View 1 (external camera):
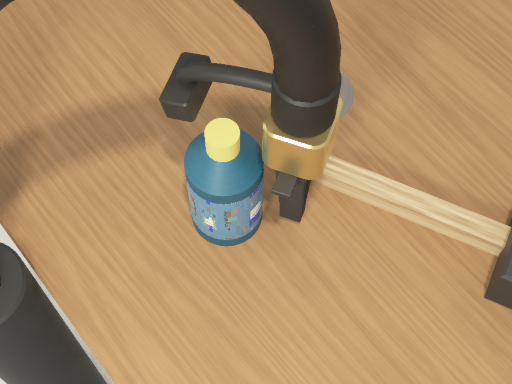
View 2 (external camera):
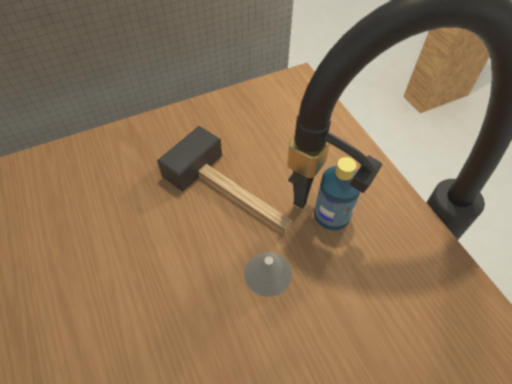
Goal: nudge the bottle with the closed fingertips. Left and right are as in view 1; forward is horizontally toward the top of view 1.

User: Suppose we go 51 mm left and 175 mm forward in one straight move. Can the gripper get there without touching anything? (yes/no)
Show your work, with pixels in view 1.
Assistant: Path of the gripper's tip: (292, 212) to (239, 62)
Height above the table: 9 mm to 9 mm
Nothing is in the way.
Answer: yes
